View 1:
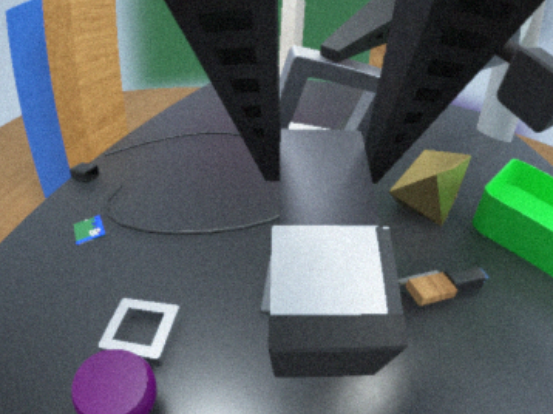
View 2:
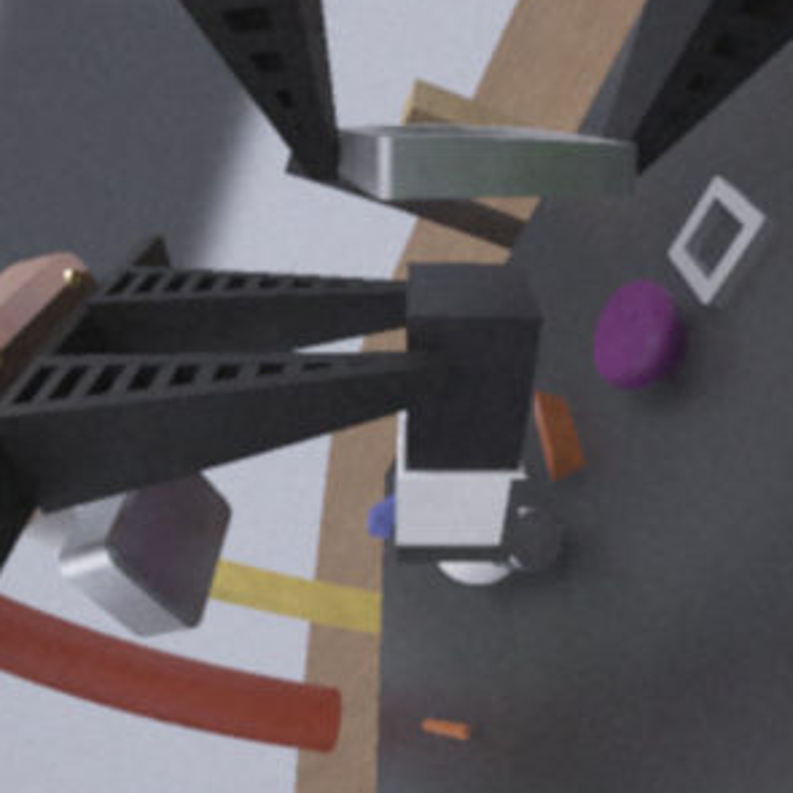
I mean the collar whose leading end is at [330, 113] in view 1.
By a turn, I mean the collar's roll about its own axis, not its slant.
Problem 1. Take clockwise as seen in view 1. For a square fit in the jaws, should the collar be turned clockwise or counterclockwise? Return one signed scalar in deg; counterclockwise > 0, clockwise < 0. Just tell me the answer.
17
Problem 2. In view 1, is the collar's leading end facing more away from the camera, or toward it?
toward
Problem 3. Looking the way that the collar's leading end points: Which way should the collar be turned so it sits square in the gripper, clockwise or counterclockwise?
clockwise
